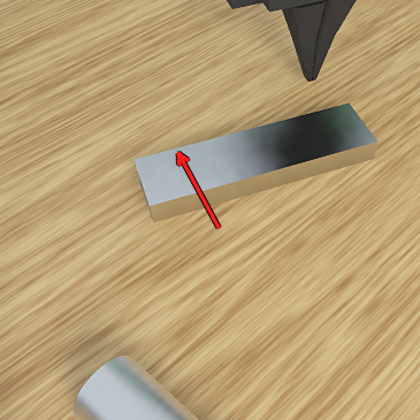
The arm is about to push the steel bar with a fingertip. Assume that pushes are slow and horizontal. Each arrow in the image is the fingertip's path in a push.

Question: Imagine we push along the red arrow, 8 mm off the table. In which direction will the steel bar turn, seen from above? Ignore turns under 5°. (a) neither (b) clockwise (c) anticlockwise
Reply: b

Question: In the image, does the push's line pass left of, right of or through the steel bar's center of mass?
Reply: Left of it

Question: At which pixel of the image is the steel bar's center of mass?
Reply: [257, 159]

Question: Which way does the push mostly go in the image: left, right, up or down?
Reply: up
